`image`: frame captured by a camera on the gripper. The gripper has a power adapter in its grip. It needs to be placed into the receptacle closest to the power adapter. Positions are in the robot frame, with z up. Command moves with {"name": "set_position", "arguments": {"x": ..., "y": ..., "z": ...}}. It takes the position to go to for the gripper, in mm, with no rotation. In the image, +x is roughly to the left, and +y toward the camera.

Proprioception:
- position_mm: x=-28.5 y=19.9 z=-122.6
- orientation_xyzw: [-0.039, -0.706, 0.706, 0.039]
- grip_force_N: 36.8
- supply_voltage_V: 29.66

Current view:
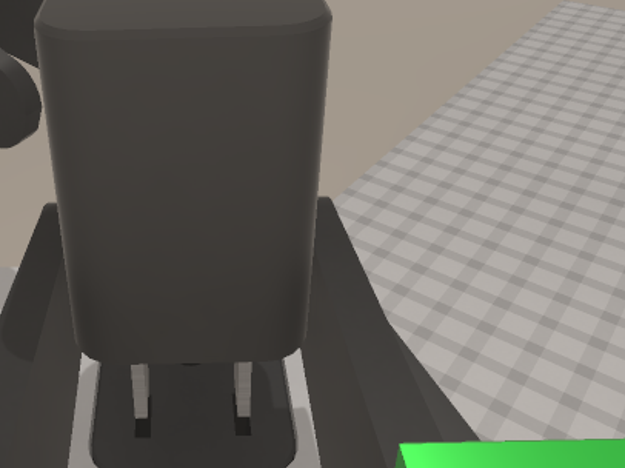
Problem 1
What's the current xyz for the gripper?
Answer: x=-28.5 y=19.9 z=-122.6
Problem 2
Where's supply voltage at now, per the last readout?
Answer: 29.66 V
